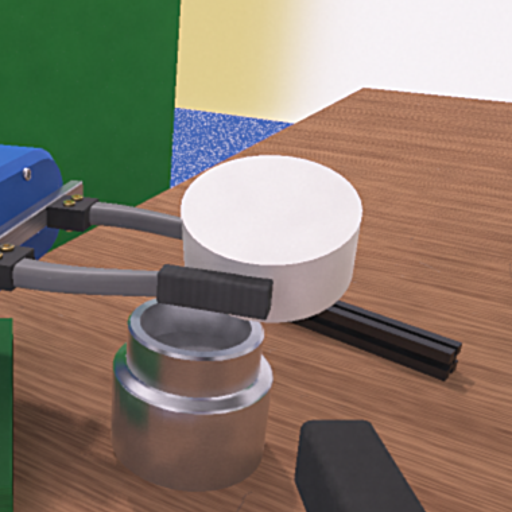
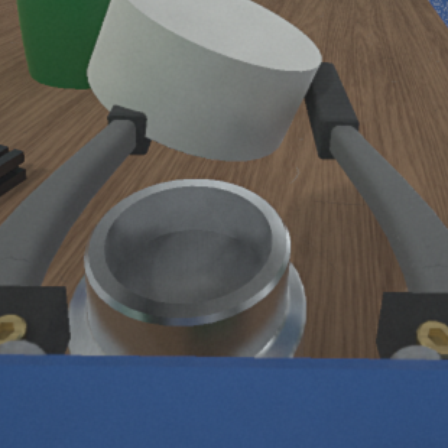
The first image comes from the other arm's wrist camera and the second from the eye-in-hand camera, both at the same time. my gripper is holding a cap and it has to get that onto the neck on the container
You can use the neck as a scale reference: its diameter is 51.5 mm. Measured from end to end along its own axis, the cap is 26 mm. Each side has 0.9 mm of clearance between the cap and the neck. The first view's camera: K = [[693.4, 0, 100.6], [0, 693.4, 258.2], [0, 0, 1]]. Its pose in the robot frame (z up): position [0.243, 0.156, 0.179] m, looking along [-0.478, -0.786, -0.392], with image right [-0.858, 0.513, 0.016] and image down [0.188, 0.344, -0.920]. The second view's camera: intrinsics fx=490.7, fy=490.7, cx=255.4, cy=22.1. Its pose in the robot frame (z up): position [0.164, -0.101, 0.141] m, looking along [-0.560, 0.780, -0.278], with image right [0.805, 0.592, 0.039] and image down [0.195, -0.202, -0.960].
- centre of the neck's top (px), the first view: [195, 323]
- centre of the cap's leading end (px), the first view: [266, 262]
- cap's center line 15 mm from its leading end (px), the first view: [268, 230]
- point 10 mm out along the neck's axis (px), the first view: [197, 299]
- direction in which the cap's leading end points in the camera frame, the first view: [0.13, 0.74, 0.66]
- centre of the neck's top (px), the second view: [190, 235]
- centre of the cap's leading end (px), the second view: [190, 95]
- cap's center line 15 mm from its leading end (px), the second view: [209, 50]
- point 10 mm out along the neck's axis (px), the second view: [190, 201]
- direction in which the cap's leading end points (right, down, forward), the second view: [-0.39, 0.88, 0.26]
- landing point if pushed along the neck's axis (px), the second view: [189, 181]
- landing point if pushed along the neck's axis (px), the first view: [258, 331]
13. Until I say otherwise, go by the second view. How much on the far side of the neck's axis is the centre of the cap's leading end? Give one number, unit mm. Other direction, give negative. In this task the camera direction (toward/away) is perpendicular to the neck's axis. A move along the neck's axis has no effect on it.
23.5
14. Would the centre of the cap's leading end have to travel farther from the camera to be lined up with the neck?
no
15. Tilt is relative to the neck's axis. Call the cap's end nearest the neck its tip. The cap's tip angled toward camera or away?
away
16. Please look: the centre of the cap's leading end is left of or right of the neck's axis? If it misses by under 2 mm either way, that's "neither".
neither
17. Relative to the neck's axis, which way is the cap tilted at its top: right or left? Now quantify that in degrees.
20° right
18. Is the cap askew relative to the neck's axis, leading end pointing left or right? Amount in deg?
20° left
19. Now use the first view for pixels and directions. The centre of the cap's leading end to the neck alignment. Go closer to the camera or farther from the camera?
farther
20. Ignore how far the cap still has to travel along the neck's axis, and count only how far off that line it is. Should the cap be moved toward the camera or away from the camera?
away from the camera
